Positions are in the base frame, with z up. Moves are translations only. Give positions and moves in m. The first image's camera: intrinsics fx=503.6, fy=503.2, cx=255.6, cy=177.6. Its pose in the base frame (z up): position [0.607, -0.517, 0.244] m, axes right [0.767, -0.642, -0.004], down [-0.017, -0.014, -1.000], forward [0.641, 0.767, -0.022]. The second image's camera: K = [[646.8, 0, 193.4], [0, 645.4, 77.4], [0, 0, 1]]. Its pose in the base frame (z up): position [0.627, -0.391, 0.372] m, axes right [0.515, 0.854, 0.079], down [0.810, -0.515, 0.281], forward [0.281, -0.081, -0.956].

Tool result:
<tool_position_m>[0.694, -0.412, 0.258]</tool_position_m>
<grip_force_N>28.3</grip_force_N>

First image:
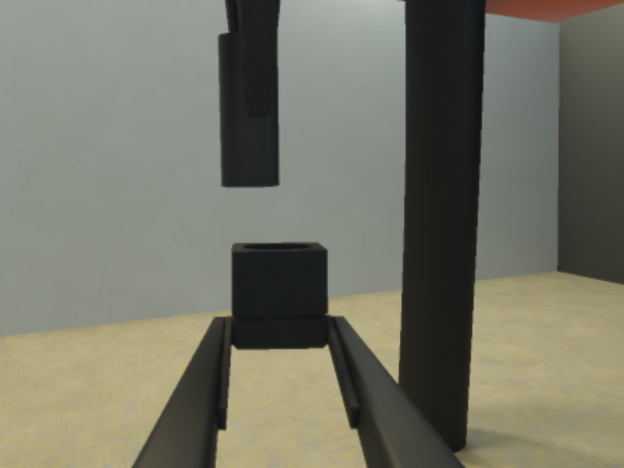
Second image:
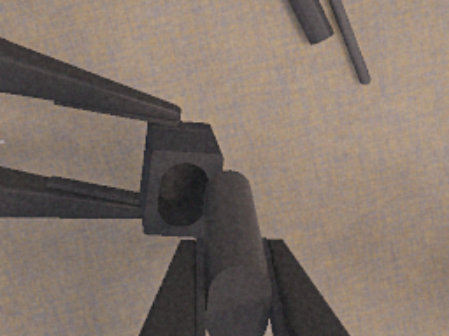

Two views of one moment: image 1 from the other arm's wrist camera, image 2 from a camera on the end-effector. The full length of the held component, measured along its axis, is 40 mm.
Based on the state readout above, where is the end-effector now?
[0.694, -0.412, 0.258]

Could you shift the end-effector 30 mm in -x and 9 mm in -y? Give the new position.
[0.664, -0.421, 0.258]
